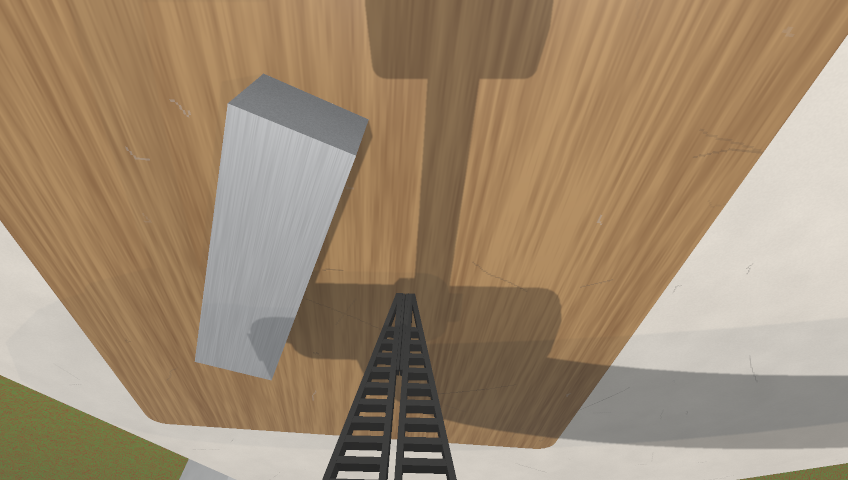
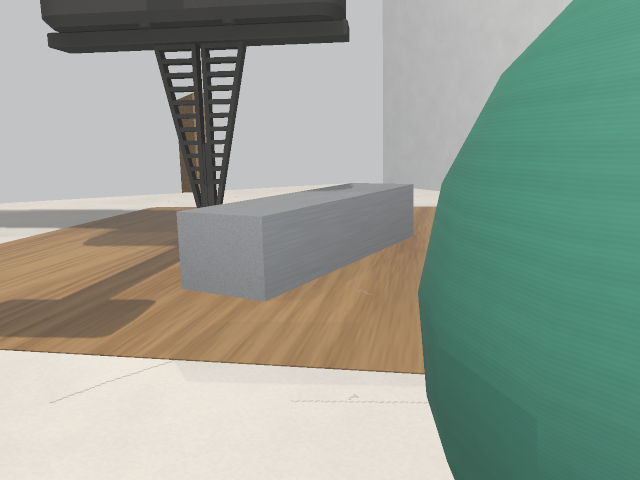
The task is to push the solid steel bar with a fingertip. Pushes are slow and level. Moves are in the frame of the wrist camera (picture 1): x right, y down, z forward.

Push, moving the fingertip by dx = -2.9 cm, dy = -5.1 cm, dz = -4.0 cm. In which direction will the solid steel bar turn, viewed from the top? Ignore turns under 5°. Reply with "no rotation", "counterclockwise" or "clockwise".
counterclockwise

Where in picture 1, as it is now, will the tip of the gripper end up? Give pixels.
[302, 149]

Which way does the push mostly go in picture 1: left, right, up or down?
up

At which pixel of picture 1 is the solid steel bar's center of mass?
[268, 259]
